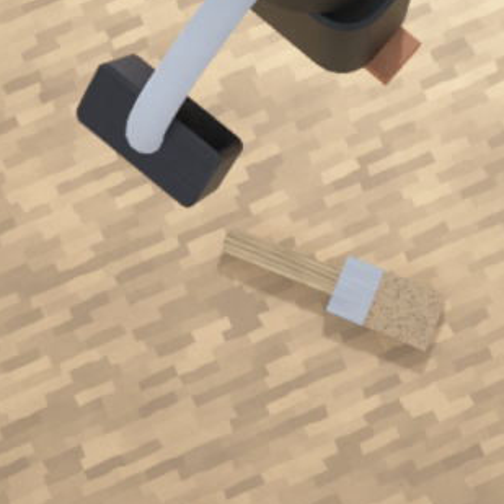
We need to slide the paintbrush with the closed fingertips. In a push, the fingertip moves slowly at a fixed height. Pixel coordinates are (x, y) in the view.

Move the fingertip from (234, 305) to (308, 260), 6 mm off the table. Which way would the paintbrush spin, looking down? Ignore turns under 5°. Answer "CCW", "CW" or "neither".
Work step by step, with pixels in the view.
In the view, it goes mostly right.
The center of mass is at (345, 286).
The push's line passes above the center of mass.
Pushing right, above the center of mass, turns it clockwise.
Answer: CW
